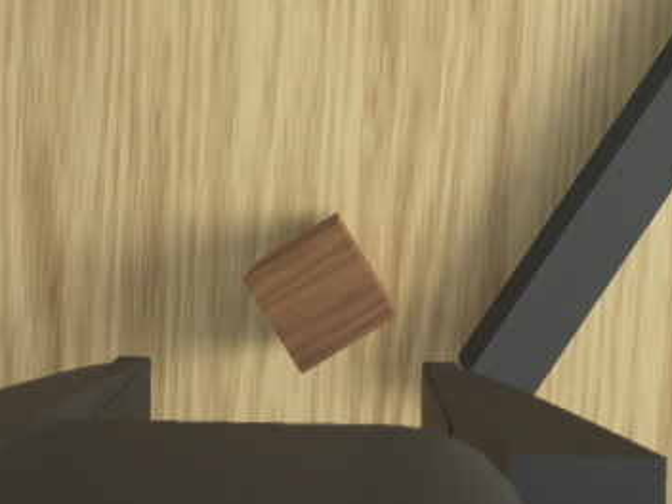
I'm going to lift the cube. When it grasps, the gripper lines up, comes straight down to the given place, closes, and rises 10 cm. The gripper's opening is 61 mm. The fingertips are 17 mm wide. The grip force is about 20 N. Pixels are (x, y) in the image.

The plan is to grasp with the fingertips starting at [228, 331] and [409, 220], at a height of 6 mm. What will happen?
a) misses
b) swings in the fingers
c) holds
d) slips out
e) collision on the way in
c
